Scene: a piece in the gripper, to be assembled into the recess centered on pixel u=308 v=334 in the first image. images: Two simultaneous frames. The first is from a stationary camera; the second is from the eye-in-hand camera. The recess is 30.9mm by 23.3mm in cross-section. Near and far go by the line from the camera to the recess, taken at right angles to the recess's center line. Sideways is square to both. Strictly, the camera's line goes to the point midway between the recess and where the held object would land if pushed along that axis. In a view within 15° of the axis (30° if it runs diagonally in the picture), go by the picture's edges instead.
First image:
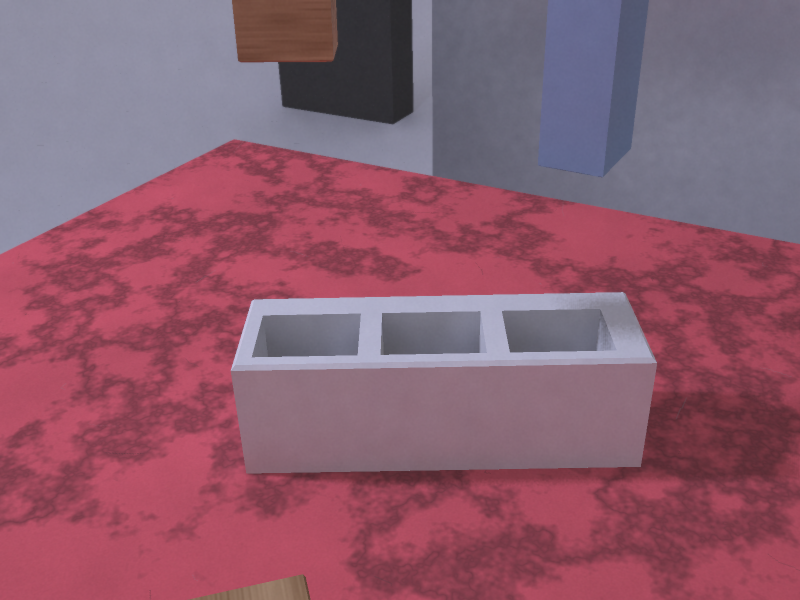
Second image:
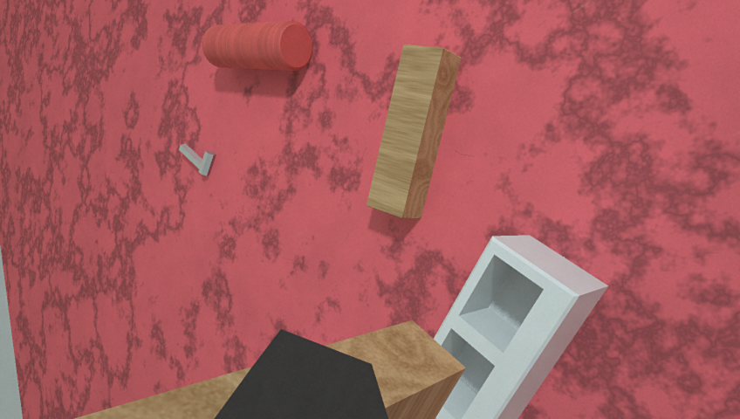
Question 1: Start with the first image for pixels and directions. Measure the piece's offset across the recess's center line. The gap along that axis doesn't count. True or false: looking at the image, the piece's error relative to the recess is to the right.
True
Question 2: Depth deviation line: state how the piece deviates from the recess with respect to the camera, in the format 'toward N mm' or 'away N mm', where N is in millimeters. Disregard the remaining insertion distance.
away 17.5 mm
